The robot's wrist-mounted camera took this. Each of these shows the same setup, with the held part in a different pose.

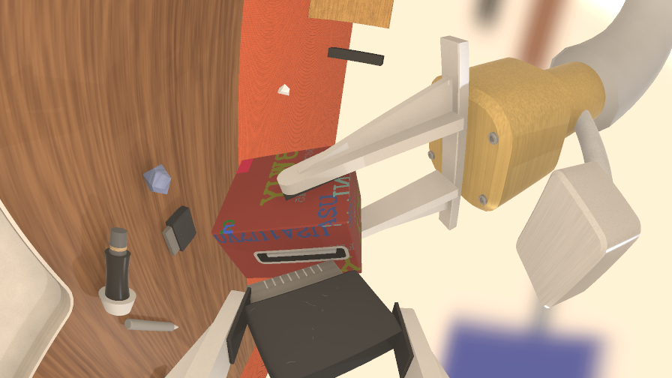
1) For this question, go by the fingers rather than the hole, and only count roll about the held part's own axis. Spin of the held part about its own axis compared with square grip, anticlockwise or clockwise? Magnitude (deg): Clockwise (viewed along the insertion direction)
4 degrees anticlockwise
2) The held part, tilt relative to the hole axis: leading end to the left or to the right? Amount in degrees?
29 degrees left
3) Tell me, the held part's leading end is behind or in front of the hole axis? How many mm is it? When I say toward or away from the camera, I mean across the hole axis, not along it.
0.9 mm behind
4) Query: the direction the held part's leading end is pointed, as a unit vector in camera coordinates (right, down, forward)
[-0.48, -0.47, 0.74]

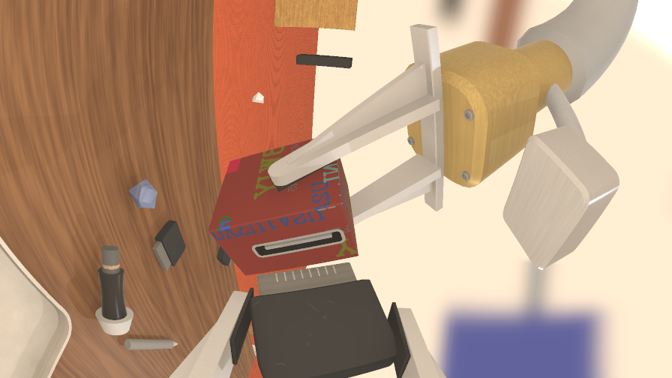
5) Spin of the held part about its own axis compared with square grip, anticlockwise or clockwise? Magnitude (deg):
1 degree anticlockwise
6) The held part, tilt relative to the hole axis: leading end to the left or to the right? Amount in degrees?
12 degrees left
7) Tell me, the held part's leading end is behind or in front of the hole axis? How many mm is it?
0.2 mm behind
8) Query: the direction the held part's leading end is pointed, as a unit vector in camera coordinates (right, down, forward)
[-0.27, -0.61, 0.74]
